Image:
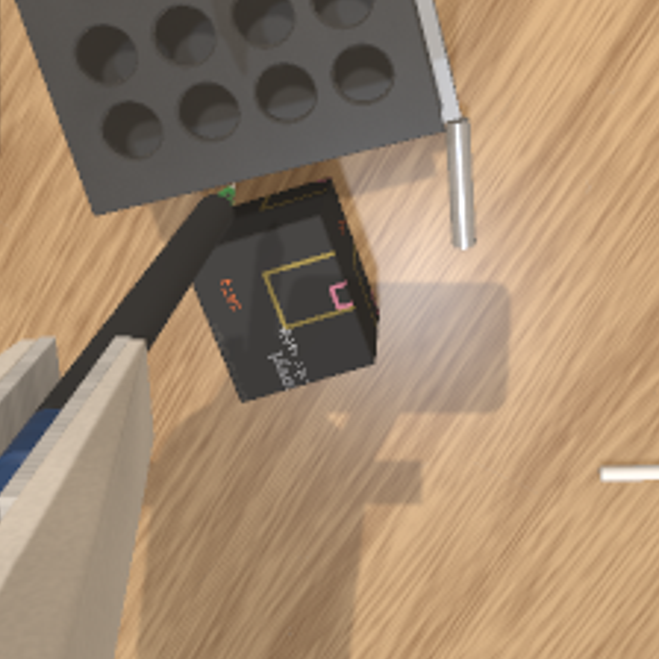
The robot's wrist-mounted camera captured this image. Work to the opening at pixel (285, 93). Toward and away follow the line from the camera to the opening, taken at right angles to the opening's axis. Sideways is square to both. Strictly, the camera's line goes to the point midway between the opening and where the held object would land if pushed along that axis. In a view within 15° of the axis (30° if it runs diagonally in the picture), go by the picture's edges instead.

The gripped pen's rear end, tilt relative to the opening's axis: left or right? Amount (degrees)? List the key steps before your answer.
Leading end at [234, 185]
50 mm back along its center line: [169, 276]
If it were straight, that would be at [179, 280]
The difference has a component of 10.7 px left
At about 5.47 px/mm, that's 10.7 / 5.47 = 2.0 mm
Its rear end leans asin(2.0 / 50) = 2° that way, so its leading end points right
Answer: left, 2°

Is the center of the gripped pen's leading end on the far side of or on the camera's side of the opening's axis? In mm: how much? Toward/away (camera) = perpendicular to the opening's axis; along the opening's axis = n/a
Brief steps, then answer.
Leading end at [234, 185], opening at [285, 93]
Gap along the axis ≈ 29.0 mm
Pushed straight in, it lands at [255, 148]
Its miss has a component of 62.0 px away from the camera
Scale that way ≈ 3.52 px/mm
Offset = 62.0 / 3.52 = 17.6 mm
Answer: far side, 17.6 mm

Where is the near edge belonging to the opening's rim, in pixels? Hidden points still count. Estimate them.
[299, 68]

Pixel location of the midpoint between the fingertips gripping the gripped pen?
[91, 385]

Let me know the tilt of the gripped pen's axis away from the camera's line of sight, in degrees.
24°

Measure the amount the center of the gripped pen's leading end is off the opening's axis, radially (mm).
17.6 mm
